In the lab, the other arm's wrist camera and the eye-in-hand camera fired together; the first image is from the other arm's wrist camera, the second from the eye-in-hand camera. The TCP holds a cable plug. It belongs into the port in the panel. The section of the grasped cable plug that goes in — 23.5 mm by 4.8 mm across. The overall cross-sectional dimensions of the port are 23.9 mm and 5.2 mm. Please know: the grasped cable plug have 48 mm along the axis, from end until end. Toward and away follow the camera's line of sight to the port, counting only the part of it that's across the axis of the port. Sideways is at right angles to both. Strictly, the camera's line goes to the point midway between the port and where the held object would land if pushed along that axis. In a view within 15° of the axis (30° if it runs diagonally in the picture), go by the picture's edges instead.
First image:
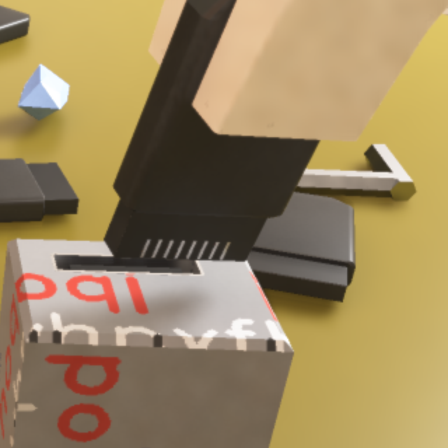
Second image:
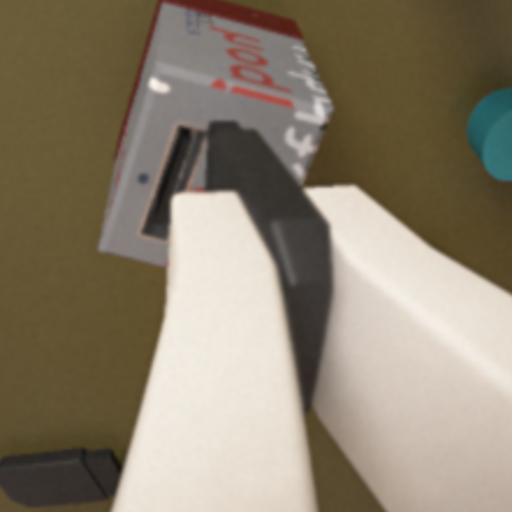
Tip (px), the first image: [174, 251]
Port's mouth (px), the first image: [126, 264]
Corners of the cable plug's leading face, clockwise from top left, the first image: [102, 240], [232, 244], [245, 262], [113, 258]
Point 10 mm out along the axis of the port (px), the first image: [134, 212]
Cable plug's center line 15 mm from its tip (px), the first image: [209, 175]
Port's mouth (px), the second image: [172, 185]
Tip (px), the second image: [218, 186]
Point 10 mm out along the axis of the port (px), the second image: [170, 215]
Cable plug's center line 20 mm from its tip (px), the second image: [244, 239]
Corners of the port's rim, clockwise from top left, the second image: [177, 124], [206, 131], [167, 241], [140, 234]
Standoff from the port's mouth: 6.4 mm
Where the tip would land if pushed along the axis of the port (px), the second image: [216, 168]
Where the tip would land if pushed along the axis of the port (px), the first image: [167, 285]

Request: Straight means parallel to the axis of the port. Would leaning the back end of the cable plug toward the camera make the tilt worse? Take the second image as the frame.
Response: Yes

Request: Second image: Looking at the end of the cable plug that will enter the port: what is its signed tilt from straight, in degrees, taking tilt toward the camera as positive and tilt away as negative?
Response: -7°

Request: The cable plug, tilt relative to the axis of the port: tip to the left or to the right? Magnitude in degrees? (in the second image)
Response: Left, 9°

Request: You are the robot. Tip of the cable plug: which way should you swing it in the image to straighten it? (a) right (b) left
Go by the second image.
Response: a

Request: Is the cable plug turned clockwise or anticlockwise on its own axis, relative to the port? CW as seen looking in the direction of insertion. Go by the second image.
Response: Anticlockwise

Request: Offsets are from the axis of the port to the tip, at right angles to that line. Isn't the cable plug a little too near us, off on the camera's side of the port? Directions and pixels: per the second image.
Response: Yes

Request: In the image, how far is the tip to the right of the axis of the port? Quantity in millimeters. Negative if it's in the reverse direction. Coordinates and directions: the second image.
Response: 7.9
